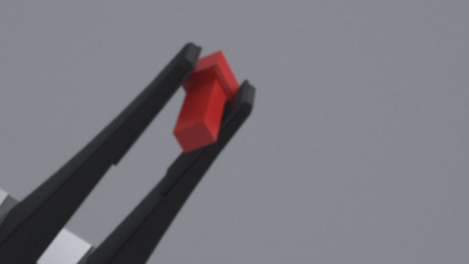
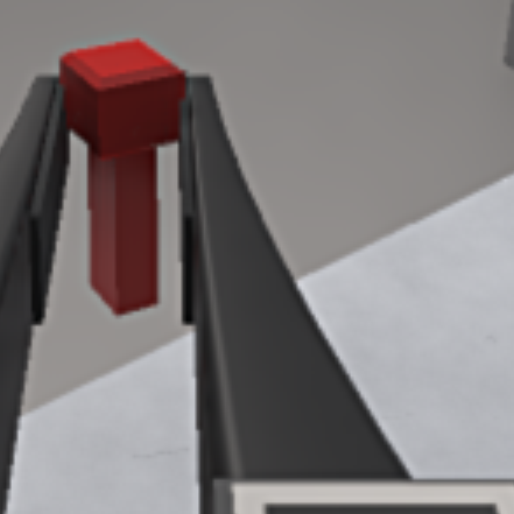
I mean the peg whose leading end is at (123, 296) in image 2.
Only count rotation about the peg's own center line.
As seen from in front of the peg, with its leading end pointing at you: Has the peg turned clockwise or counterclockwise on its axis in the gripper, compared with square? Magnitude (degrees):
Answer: 28° clockwise
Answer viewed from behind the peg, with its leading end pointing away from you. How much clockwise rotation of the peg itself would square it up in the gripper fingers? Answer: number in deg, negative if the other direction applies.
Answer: 28
